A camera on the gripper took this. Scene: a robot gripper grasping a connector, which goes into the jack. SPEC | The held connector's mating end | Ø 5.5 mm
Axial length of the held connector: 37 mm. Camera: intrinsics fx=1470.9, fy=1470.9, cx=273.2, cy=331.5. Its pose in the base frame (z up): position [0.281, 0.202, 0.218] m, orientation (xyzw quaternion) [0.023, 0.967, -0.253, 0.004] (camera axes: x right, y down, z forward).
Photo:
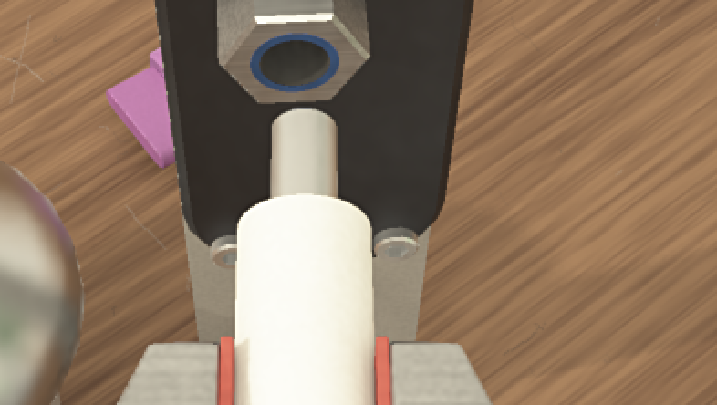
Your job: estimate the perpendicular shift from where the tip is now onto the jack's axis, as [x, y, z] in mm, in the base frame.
[0.5, 0.0, -0.7]
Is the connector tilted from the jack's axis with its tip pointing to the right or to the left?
right
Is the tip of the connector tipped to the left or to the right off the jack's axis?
right
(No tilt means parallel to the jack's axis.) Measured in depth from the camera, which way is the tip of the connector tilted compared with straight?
Toward the camera
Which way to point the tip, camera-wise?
Away from the camera.
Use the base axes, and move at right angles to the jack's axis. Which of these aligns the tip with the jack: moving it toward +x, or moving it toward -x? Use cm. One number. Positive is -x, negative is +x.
-0.05
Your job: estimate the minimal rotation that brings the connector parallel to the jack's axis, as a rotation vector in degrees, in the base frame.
[2, 0, 3]
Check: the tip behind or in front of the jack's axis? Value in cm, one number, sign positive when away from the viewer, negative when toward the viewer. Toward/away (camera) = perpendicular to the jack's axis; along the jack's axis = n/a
-0.07
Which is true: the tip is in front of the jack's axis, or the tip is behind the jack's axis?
in front
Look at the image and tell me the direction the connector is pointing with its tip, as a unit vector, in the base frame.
[-0.05, -1.00, 0.03]
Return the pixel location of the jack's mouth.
(294, 63)
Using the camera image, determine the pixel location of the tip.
(304, 120)
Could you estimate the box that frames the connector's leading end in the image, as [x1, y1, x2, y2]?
[281, 107, 326, 133]
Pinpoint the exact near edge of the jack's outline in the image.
(293, 39)
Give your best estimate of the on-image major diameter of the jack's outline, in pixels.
71 px
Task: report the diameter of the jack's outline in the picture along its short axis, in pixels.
46 px
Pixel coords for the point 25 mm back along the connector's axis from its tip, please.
(304, 385)
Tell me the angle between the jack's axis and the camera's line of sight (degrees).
50°
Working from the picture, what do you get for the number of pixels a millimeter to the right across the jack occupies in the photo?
11.4
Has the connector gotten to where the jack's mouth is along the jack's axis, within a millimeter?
no
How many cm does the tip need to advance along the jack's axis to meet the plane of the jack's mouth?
0.69 cm
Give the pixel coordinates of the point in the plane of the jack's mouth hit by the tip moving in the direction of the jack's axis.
(300, 58)
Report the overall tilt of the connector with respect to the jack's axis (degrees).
3°
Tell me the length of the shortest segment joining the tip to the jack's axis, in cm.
0.08 cm
